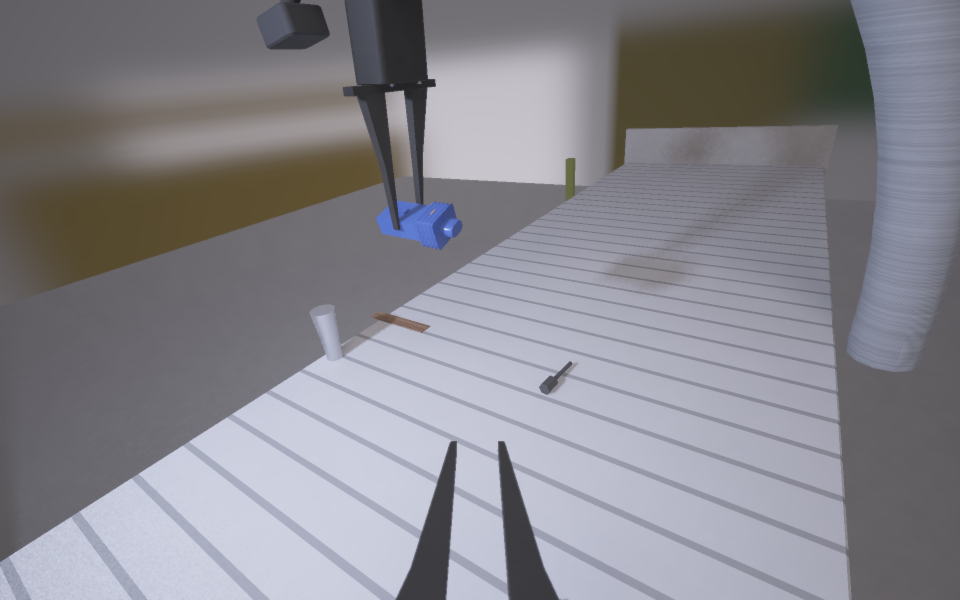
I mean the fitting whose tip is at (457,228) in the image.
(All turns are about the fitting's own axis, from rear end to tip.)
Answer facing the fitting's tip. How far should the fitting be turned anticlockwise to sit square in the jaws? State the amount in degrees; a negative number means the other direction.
-18.2

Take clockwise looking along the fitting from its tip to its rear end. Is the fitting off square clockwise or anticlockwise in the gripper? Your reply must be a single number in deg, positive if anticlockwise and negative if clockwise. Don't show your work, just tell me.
18.2

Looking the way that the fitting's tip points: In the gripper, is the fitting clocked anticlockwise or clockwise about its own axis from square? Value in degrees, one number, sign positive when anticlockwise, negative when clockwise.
-18.2

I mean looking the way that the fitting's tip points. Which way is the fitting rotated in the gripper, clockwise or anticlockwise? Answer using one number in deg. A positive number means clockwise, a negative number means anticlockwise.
18.2
